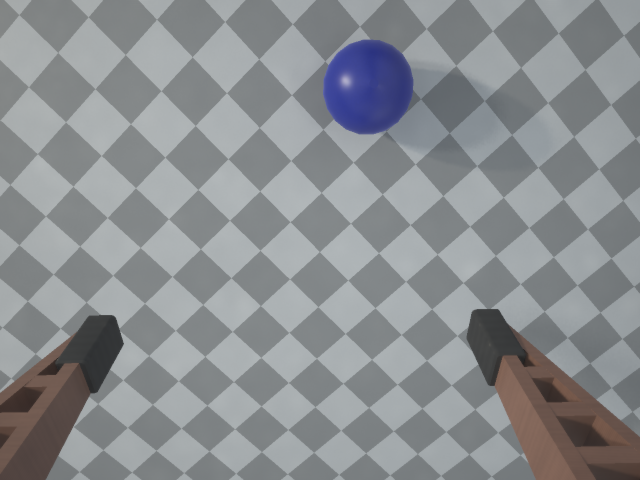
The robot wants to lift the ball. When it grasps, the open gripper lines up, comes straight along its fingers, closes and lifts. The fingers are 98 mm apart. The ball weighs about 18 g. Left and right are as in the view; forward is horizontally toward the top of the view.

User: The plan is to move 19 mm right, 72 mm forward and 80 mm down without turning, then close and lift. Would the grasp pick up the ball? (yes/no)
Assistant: yes
